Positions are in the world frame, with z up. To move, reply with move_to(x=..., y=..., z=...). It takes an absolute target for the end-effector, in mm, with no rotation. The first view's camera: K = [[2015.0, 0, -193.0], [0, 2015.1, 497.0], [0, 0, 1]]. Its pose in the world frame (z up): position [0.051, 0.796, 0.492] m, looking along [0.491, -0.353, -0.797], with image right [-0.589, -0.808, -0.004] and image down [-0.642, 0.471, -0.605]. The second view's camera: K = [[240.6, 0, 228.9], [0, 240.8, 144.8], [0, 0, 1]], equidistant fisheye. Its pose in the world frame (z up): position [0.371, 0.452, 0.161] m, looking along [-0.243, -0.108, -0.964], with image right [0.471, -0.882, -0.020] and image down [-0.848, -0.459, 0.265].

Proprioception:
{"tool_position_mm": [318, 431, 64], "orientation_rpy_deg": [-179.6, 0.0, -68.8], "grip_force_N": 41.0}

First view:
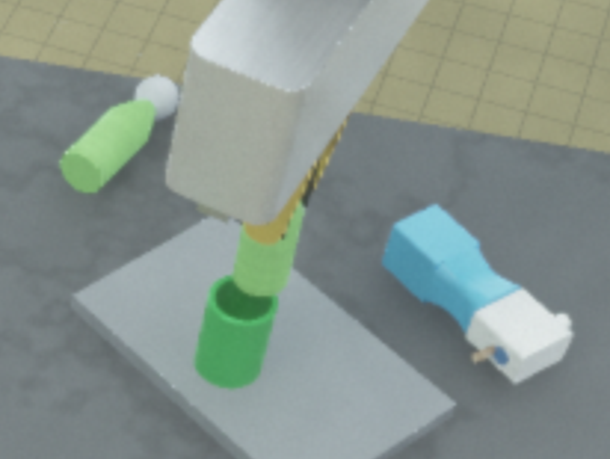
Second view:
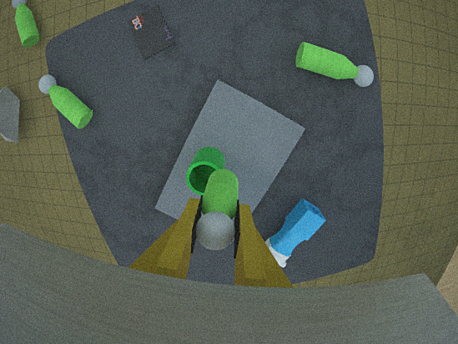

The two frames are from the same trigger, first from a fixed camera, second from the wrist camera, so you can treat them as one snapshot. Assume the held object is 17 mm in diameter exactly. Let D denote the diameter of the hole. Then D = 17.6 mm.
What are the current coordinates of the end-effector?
[318, 431, 64]
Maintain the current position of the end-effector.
move_to(x=318, y=431, z=64)
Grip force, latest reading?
41.0 N
